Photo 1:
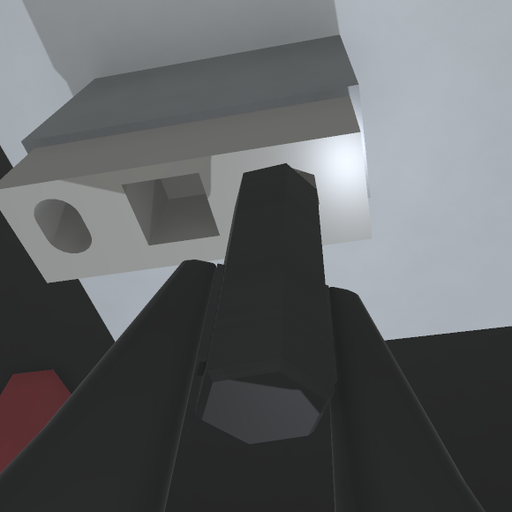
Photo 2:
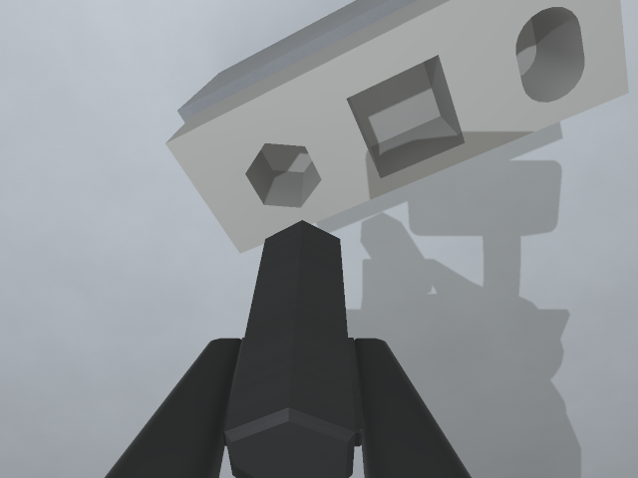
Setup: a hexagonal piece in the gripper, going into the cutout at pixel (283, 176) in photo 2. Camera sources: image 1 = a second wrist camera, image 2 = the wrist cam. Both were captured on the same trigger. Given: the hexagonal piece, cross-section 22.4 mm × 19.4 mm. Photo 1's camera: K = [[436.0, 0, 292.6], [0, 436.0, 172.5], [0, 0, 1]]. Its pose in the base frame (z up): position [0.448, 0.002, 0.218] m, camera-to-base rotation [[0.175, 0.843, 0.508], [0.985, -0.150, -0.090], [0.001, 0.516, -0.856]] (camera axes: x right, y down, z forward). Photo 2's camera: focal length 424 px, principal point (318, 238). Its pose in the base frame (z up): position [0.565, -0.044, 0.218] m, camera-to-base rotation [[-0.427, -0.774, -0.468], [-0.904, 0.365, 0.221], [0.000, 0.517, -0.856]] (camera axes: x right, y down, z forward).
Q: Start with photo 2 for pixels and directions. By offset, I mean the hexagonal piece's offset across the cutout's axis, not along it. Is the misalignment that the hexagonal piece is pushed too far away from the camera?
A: Yes
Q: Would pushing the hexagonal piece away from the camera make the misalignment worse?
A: Yes
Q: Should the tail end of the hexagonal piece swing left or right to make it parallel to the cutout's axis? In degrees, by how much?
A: 0°
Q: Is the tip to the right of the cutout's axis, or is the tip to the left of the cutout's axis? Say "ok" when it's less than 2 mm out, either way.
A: right
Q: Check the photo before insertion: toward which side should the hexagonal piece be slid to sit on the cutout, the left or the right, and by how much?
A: The left, 8.0 mm
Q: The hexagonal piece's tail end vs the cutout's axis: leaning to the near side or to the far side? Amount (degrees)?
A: 0°
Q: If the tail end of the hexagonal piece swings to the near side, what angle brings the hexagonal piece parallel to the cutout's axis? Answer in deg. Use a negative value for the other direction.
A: 0
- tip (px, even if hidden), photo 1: (275, 196)
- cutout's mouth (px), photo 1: (286, 194)
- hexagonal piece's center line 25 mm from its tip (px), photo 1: (271, 261)
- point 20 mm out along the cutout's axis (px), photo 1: (286, 233)
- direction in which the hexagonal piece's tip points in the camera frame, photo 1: [0.00, -0.52, 0.86]
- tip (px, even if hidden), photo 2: (303, 254)
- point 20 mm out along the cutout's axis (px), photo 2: (278, 207)
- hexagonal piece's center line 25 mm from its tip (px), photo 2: (299, 317)
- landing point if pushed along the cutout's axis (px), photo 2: (305, 215)
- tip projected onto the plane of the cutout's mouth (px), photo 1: (277, 155)
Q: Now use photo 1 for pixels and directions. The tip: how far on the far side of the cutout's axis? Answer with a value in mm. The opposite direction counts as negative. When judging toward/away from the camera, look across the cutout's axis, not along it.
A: -14.1
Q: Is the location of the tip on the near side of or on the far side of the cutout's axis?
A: near side
